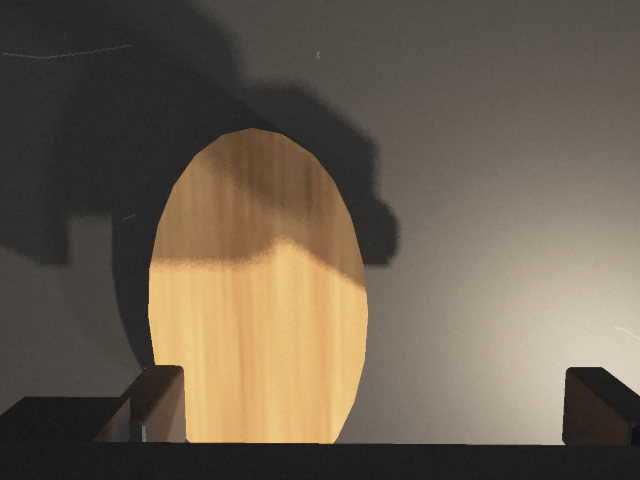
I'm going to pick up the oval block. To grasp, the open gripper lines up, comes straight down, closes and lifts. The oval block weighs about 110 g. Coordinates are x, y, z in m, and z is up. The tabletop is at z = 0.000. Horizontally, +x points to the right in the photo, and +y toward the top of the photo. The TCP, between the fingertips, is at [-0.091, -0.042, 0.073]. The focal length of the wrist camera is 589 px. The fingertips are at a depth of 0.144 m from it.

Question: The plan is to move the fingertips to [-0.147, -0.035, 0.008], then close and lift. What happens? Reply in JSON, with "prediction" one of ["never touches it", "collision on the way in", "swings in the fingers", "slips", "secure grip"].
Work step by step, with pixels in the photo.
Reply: Open fingertips: [72, 308] and [332, 309]
Their height above the table: 0.008 m
Way in: a finger hits the oval block at [333, 349].
Answer: {"prediction": "collision on the way in"}

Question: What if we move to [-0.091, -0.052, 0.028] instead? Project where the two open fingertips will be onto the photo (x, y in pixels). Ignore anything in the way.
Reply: [220, 376] and [507, 377]

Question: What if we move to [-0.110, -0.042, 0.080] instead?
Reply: [94, 415] and [490, 417]

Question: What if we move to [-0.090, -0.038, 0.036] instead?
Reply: [218, 342] and [521, 343]

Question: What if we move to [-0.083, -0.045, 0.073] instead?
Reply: [216, 414] and [593, 416]

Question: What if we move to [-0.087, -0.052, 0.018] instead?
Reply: [236, 366] and [509, 367]

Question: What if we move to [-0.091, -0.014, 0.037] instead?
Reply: [212, 265] and [521, 265]

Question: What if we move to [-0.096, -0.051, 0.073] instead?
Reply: [164, 439] and [537, 442]
